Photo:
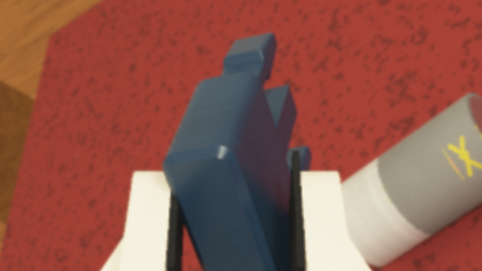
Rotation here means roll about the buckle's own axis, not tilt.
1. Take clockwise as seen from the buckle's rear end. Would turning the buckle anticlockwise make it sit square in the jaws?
No

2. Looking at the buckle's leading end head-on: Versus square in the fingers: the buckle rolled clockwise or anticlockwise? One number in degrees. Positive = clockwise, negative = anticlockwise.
+17.4

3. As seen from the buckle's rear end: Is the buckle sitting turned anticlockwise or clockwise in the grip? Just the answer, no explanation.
Anticlockwise

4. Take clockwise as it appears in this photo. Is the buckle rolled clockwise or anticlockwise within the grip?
Anticlockwise
